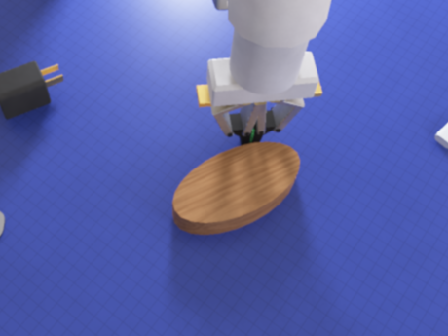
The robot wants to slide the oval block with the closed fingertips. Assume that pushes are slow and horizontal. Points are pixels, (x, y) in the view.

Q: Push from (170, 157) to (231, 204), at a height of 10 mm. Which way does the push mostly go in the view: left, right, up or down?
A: right

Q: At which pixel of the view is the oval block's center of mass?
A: (236, 187)

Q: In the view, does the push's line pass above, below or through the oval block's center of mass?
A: Below it

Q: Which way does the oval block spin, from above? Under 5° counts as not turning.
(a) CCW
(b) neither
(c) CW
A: a
